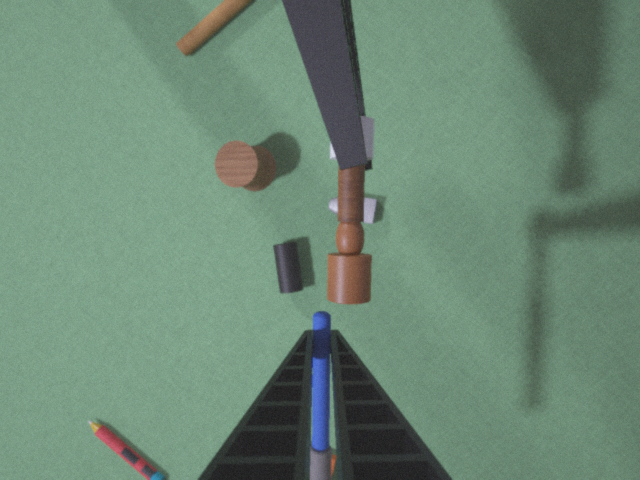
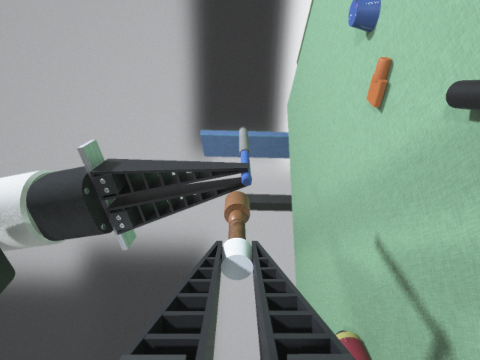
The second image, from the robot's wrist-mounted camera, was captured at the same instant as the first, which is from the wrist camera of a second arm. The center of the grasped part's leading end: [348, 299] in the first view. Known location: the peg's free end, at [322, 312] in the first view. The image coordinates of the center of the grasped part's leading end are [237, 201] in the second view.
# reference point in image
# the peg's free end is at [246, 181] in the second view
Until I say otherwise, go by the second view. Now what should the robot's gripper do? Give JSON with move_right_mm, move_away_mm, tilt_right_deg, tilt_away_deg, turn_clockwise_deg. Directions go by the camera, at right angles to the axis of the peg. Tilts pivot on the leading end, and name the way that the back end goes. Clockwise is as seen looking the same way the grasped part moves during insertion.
{"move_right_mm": 7.7, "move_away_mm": -12.8, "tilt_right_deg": 0, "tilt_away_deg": 0, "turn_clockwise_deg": 0}
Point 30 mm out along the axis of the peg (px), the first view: [322, 245]
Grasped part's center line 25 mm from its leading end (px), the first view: [350, 240]
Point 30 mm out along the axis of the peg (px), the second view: [247, 200]
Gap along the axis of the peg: 7.9 mm
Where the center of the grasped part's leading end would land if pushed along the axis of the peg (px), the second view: [237, 196]
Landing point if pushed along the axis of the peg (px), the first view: [348, 318]
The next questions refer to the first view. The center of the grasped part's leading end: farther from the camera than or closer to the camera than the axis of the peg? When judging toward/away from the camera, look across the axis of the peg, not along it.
Closer
